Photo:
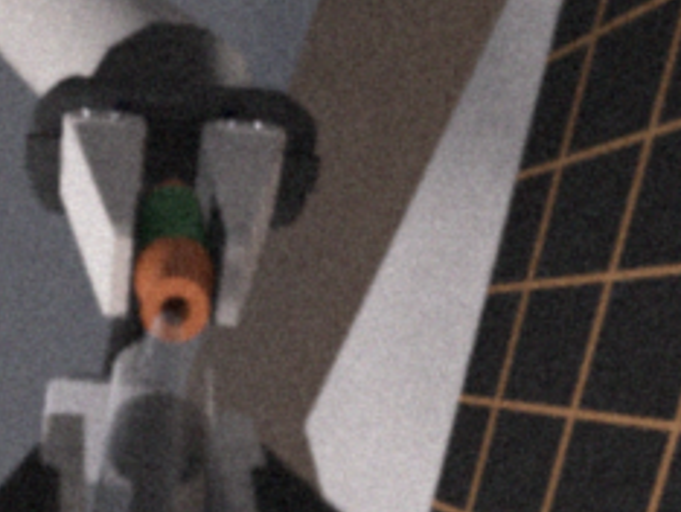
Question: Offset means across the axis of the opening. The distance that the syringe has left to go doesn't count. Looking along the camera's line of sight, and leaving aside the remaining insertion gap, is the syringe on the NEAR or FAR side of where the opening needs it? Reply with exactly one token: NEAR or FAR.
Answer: NEAR

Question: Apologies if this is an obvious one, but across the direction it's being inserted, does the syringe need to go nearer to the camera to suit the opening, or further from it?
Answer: further

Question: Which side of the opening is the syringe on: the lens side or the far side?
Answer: the lens side

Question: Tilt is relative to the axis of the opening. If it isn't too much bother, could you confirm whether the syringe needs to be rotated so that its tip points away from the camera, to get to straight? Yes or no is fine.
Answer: Yes

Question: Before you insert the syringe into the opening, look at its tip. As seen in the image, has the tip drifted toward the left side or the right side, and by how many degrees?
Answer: The right side, 4 degrees

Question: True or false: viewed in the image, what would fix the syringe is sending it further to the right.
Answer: True

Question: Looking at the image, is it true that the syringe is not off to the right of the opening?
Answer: Yes

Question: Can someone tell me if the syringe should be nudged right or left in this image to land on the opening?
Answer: It should be nudged right.
